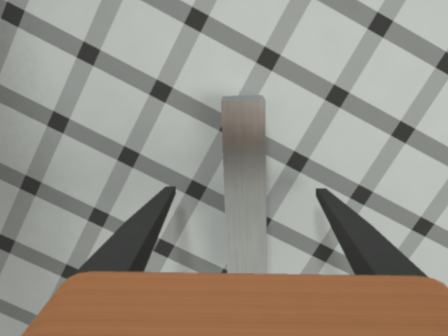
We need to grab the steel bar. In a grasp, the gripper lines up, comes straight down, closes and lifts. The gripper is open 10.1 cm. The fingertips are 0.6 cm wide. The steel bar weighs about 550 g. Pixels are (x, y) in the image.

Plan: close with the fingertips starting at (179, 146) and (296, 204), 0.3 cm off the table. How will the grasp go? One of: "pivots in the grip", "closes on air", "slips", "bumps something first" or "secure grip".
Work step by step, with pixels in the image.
Way in: clear.
The fingers overlap it by 1.4 cm from their tips.
They meet a corner or a slope.
That's too steep for friction to hold.
Answer: slips
